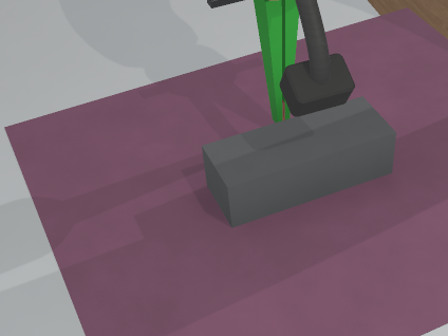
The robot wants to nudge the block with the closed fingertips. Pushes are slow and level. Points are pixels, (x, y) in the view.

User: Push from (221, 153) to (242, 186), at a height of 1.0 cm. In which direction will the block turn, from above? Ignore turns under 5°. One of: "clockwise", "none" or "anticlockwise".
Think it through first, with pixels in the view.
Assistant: In the view, it goes mostly down.
The center of mass is at (299, 159). Projected to the push's height, it's at (299, 170).
The push's line passes left of the center of mass.
Pushing down, left of the center of mass, turns it counterclockwise.
Answer: anticlockwise
